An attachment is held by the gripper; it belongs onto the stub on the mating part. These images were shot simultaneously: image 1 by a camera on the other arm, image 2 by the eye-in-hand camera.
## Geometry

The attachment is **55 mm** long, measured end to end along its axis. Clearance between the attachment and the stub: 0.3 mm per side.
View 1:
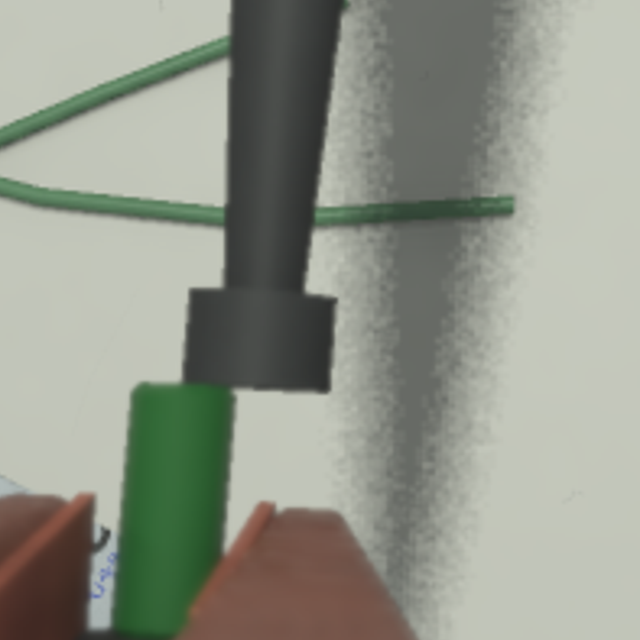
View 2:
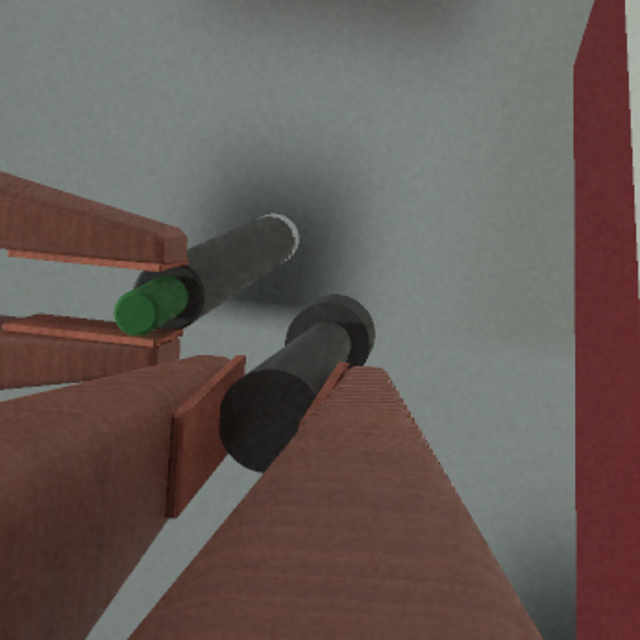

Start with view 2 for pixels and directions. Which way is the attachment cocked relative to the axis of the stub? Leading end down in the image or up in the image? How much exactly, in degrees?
0°
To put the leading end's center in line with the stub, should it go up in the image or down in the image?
Up
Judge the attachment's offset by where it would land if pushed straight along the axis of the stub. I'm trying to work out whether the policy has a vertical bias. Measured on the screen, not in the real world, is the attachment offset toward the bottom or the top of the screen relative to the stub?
Bottom
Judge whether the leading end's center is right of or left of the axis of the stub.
Right
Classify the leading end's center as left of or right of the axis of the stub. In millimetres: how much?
Right, 34 mm
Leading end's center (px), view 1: (256, 389)
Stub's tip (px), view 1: (184, 384)
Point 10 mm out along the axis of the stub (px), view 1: (196, 252)
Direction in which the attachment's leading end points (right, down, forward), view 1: [-0.05, 0.99, -0.16]
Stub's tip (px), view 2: (135, 313)
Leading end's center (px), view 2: (335, 334)
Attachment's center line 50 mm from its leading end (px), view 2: (277, 411)
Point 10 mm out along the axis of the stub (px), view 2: (115, 324)
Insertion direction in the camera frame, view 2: [-0.01, -0.02, 1.00]
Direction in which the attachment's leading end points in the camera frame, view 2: [-0.01, -0.02, 1.00]
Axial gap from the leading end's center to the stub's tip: 0 mm
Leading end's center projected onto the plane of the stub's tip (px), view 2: (335, 333)
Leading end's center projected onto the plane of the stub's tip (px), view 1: (255, 391)
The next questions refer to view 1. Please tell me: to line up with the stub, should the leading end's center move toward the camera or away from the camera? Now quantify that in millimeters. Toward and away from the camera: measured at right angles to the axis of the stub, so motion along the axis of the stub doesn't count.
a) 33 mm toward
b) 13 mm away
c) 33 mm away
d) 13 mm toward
a
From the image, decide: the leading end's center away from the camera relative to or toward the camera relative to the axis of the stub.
Away
